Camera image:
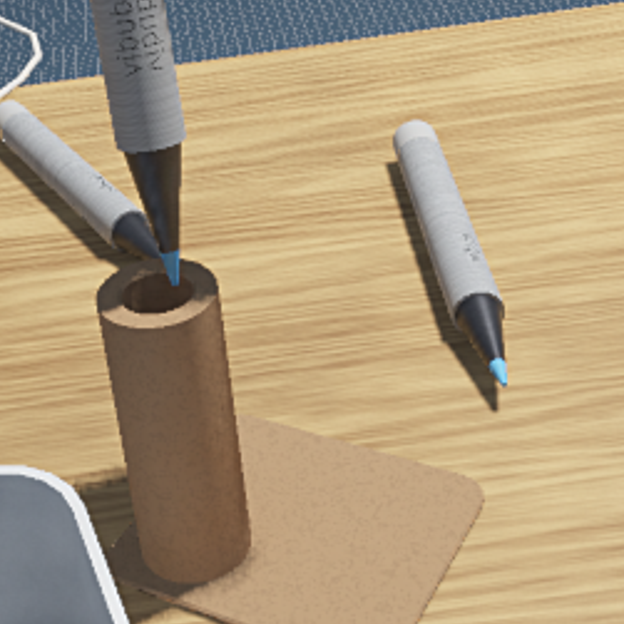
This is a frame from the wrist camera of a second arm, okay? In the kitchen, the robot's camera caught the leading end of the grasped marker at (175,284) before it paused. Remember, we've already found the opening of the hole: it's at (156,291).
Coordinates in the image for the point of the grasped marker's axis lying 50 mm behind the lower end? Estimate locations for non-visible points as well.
(140,77)
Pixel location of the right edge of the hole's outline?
(193,285)
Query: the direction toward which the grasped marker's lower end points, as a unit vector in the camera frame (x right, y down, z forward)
[0.16, 0.95, 0.26]
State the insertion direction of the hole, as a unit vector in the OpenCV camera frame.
[0.13, 0.87, 0.48]
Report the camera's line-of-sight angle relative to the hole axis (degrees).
57 deg
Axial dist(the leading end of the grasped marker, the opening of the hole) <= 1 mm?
Yes
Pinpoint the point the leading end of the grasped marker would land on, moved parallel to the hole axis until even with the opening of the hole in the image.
(175,285)
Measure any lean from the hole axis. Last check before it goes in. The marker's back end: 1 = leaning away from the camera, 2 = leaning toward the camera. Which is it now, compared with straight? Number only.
1
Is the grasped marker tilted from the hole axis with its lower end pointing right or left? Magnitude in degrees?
Right, 1 deg
